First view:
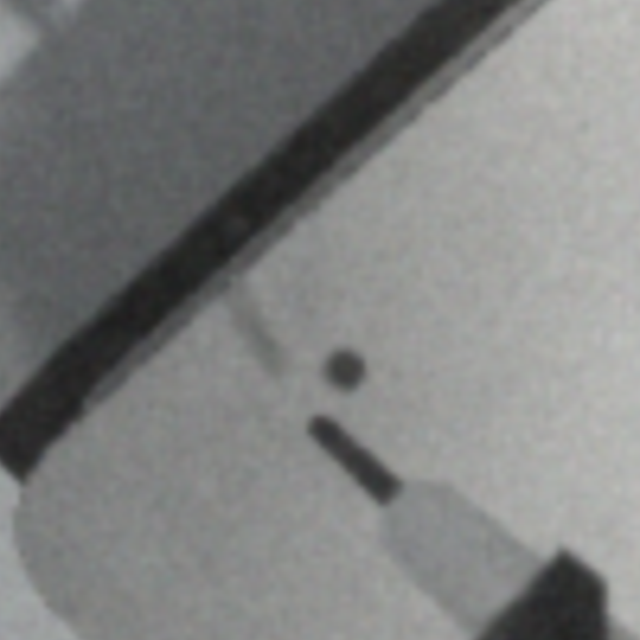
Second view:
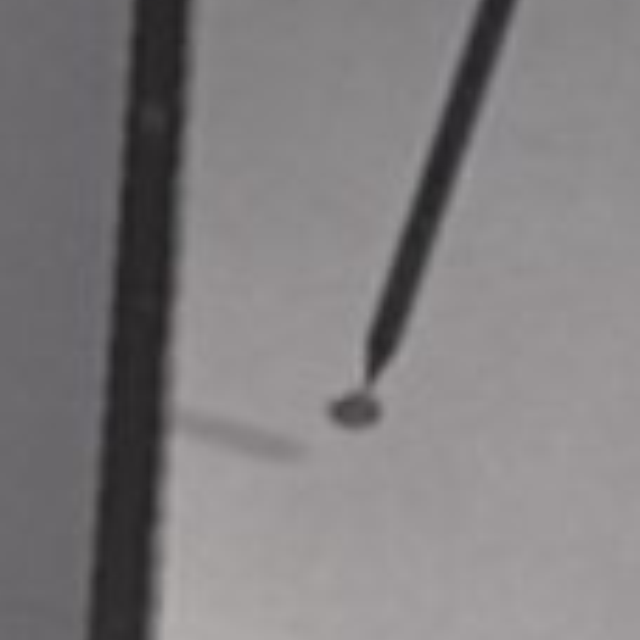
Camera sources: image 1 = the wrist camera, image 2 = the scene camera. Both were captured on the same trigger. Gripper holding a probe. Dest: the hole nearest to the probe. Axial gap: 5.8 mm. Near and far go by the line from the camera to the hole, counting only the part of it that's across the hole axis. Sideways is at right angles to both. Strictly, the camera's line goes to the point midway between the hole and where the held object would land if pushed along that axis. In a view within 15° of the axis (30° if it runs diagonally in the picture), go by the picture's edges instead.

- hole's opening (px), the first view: [344, 370]
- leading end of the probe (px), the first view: [311, 419]
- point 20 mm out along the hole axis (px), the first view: [313, 445]
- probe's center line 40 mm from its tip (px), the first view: [454, 552]
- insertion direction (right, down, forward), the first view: [0.00, -0.21, 0.98]
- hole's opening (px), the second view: [353, 408]
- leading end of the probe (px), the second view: [366, 389]
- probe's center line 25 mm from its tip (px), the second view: [476, 64]
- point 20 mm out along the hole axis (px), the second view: [380, 208]
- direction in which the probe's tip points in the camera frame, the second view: [-0.22, 0.79, 0.57]
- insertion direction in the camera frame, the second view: [0.00, 0.58, 0.81]
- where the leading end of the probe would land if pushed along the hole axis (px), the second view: [359, 445]
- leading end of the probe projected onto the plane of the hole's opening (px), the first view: [320, 398]

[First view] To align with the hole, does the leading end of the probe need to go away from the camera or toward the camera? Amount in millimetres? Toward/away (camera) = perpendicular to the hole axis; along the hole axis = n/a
toward, 3.3 mm

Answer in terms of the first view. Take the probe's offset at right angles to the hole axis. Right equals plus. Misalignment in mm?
-0.9 mm

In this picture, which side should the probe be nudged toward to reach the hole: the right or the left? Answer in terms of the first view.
It should be nudged toward the right.

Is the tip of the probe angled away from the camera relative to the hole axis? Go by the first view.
yes

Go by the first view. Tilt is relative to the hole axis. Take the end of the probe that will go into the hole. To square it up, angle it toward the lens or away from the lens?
Toward the lens

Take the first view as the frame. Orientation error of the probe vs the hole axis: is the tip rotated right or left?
left

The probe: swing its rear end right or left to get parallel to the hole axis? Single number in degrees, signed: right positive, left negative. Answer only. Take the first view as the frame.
-18

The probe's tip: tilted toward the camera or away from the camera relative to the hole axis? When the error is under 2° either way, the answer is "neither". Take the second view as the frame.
toward
